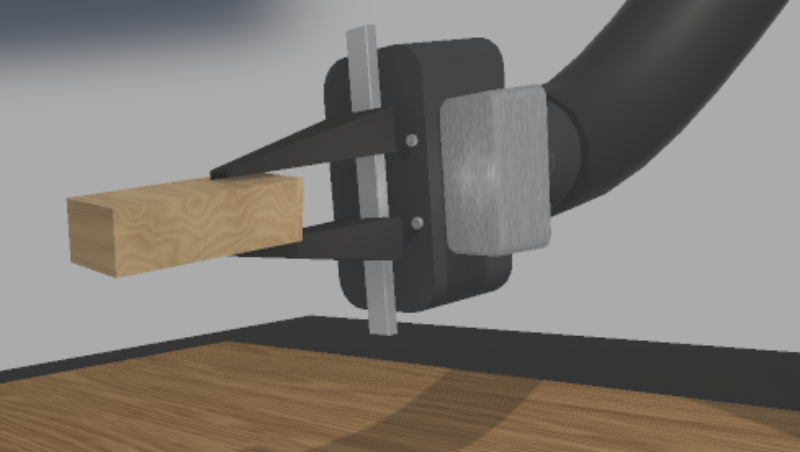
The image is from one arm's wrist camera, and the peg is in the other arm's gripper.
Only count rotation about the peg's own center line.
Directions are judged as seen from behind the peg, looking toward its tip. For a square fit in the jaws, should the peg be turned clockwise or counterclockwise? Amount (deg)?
9 degrees clockwise
